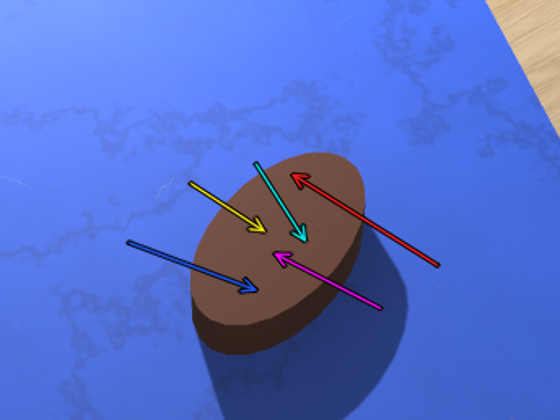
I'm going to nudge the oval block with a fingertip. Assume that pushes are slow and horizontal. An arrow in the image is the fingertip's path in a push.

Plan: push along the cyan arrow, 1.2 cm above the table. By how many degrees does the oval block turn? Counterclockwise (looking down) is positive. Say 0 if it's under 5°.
-20
